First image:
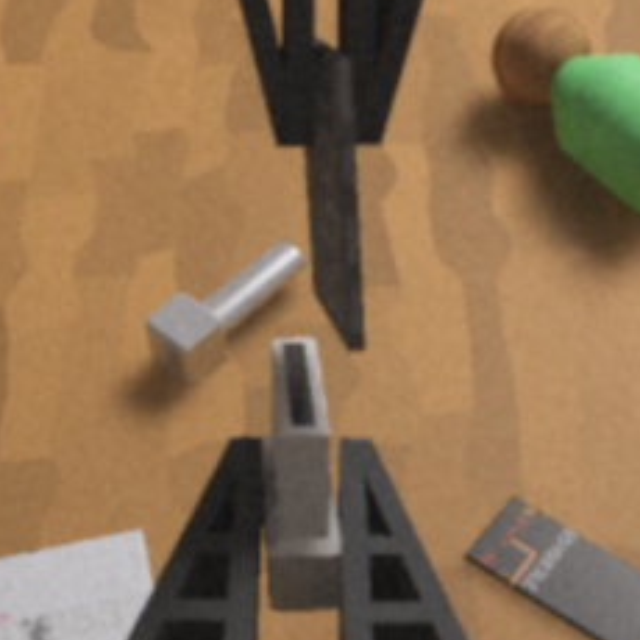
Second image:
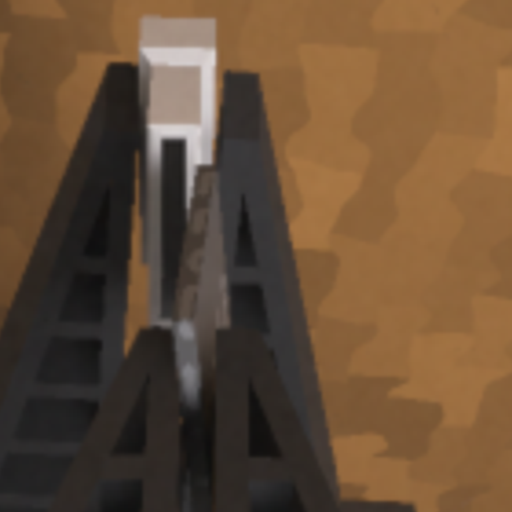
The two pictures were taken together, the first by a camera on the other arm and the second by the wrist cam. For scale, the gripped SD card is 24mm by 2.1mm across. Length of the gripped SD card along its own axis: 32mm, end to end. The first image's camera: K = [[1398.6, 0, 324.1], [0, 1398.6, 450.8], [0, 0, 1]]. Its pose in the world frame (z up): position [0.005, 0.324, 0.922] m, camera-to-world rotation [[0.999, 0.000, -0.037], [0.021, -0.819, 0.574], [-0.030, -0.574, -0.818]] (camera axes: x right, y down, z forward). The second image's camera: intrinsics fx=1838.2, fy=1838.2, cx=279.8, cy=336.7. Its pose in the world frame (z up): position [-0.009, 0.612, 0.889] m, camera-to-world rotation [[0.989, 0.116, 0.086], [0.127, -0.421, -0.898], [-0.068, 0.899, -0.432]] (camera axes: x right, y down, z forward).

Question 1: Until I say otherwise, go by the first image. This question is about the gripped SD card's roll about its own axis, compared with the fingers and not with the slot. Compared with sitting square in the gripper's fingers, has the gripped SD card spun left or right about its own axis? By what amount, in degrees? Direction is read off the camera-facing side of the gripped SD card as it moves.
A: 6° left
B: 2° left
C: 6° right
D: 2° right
C

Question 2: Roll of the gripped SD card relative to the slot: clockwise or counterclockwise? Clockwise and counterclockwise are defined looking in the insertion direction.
Counterclockwise

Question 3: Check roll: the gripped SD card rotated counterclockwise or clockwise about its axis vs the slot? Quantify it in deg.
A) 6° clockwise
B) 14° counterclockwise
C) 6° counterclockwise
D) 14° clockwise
C

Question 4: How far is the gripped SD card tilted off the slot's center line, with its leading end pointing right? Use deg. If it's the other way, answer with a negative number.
4

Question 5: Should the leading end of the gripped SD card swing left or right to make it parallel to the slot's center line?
Left

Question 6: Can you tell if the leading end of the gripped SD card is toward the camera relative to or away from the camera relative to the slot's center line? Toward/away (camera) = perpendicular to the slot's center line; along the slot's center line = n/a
Away

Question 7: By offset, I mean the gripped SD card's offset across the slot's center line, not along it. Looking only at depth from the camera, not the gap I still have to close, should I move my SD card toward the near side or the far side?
Toward the near side.

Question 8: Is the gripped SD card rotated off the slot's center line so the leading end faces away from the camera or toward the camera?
Toward
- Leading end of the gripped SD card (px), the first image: [337, 321]
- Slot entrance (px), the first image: [298, 381]
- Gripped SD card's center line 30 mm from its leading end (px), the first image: [323, 63]
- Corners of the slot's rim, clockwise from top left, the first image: [281, 342], [304, 341], [316, 426], [291, 427]
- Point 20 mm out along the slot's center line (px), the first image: [297, 222]
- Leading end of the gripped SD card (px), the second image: [215, 260]
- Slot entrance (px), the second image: [173, 231]
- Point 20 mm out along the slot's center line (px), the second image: [168, 338]
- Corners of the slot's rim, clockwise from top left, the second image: [160, 137], [187, 138], [184, 319], [159, 319]
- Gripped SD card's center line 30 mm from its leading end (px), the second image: [195, 416]
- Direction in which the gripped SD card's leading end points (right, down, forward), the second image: [0.03, -0.54, 0.84]
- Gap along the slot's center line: 7.3 mm
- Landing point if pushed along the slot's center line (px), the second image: [215, 223]
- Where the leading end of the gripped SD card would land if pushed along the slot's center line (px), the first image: [337, 376]
